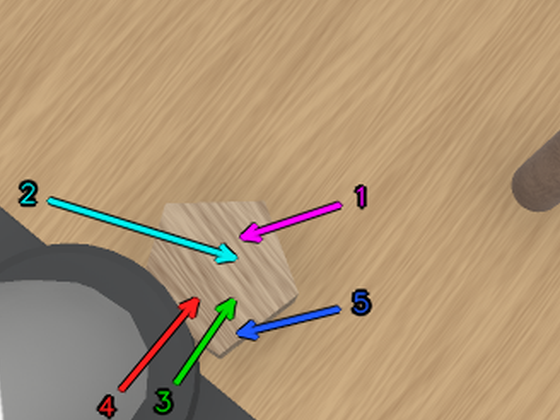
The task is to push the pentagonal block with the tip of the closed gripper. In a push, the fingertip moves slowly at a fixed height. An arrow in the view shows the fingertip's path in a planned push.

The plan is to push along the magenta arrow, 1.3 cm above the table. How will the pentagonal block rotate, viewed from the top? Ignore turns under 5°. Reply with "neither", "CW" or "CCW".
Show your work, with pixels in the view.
The push goes from (338, 205) to (243, 236).
In the view, it goes mostly left.
The center of mass is at (217, 275).
The push's line passes above the center of mass.
Pushing left, above the center of mass, turns it counterclockwise.
Answer: CCW
